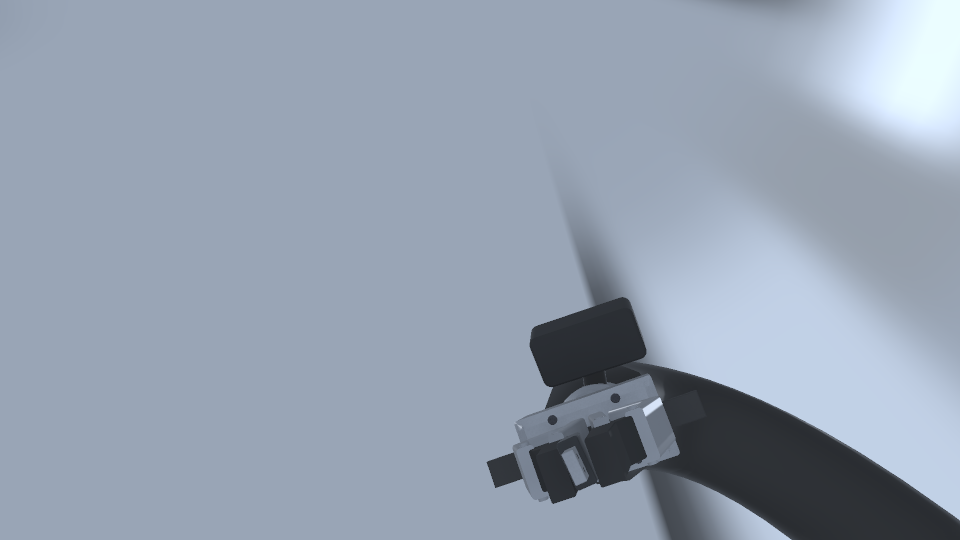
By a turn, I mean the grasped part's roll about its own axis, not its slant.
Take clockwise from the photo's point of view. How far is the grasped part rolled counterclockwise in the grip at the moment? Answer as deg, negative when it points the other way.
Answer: 6

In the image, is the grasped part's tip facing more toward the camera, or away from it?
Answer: Toward

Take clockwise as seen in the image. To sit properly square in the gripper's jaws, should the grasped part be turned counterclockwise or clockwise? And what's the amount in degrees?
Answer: Clockwise, 6 degrees
